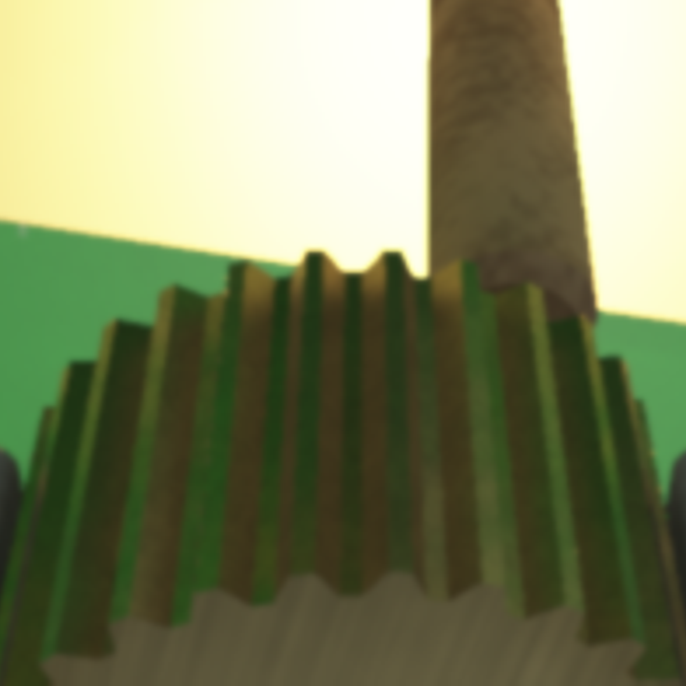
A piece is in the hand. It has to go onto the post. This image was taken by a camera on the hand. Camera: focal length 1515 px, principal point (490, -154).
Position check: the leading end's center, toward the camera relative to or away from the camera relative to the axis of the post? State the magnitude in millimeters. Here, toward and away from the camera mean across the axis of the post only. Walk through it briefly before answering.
Leading end at (346, 468), post at (512, 330)
Gap along the axis ≈ 6.9 mm
Pushed straight on, it lands at (351, 380)
Its miss has a component of 47.6 px away from the camera
Scale that way ≈ 10.33 px/mm
Offset = 47.6 / 10.33 = 4.6 mm
=> away, 4.6 mm
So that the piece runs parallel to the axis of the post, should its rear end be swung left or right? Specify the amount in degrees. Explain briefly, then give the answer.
Leading end at (346, 468)
10 mm back along its center line: (345, 616)
If it were straight, that would be at (338, 616)
The difference has a component of 6.8 px right
At about 17.33 px/mm, that's 6.8 / 17.33 = 0.4 mm
Its rear end leans asin(0.4 / 10) = 2° that way, so its leading end points left
=> left, 2°
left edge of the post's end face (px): (446, 331)
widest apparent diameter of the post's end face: 132 px
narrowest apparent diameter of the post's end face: 92 px
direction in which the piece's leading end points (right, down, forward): [-0.07, -0.51, 0.86]
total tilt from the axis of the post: 2°
